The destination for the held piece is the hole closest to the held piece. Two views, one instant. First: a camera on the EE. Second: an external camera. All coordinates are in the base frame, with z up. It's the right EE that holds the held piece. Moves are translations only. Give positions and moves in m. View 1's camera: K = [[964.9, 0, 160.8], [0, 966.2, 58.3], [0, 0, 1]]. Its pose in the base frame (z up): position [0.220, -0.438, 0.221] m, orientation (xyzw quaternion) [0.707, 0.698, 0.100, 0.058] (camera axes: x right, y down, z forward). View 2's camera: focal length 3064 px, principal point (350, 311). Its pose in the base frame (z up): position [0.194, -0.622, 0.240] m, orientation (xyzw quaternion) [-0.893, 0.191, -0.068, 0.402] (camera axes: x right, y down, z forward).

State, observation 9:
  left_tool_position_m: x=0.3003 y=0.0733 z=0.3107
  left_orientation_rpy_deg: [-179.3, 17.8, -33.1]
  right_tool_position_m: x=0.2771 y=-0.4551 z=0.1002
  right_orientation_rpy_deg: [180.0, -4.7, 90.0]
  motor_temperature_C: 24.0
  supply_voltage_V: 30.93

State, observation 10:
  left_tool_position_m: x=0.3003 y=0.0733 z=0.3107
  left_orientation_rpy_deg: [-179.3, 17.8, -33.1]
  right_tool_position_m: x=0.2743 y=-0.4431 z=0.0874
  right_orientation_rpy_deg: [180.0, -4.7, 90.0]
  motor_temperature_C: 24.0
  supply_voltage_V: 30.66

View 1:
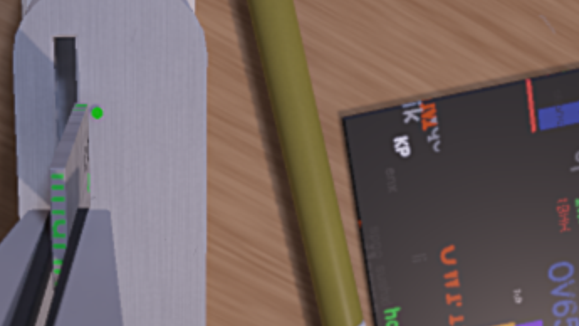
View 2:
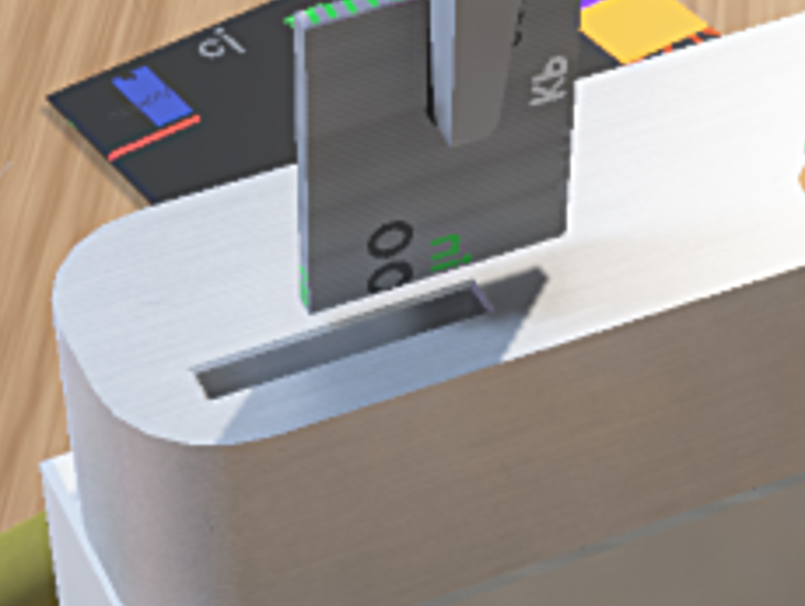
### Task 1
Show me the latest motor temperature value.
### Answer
24.0 C

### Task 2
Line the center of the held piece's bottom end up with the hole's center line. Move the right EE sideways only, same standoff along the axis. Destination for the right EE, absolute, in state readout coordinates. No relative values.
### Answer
x=0.2646 y=-0.4457 z=0.0874
